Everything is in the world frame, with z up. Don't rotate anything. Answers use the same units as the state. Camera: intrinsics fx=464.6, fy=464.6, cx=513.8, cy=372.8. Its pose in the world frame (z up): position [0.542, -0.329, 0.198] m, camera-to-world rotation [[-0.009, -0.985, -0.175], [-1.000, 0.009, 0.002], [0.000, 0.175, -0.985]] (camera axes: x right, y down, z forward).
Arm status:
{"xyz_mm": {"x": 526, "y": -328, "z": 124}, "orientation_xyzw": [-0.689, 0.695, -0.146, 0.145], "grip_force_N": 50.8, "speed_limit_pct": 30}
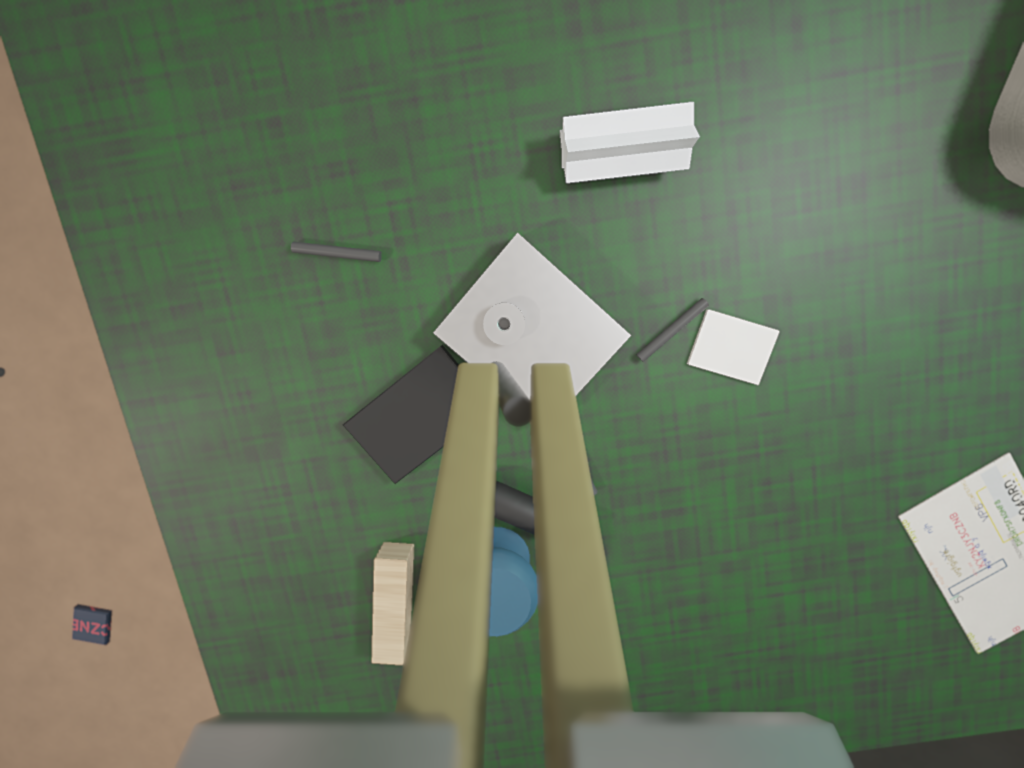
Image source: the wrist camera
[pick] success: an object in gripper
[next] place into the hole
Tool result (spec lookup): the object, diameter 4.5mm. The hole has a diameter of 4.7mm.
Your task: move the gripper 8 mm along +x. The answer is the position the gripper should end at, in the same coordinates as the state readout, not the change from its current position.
{"x": 534, "y": -328, "z": 124}
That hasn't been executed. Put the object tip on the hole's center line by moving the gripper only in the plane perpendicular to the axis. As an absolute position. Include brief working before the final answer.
Now at {"x": 526, "y": -328, "z": 124}
Move by {"x": 5, "y": 0, "z": 0}
x: 526 + 5 = 531
y: -328 + 0 = -328
z: 124 + 0 = 124
Final answer: {"x": 531, "y": -328, "z": 124}
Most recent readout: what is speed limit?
30%
